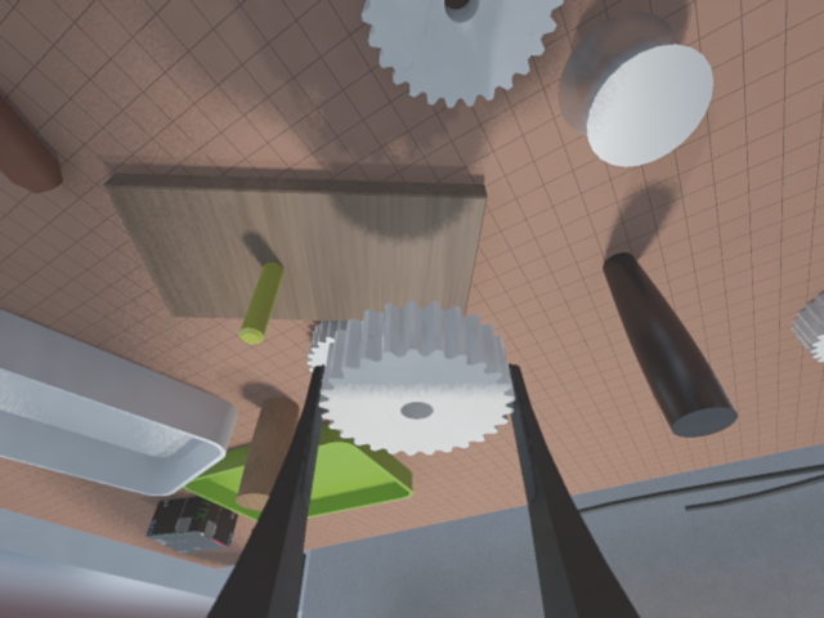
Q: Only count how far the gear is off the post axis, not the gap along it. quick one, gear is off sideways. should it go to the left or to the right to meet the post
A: to the left

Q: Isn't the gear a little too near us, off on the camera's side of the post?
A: Yes
